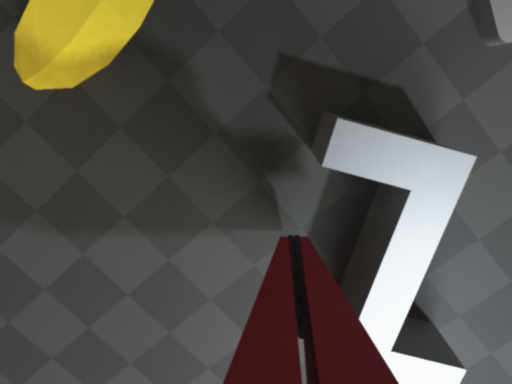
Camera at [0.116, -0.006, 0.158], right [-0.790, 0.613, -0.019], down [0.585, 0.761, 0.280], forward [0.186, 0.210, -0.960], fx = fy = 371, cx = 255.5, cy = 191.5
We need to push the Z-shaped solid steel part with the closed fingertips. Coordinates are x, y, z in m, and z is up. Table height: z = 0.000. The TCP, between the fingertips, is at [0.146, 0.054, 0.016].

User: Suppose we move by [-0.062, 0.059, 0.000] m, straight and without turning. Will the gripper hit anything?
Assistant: Yes.

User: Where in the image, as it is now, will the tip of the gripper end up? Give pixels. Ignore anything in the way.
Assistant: [497, 268]
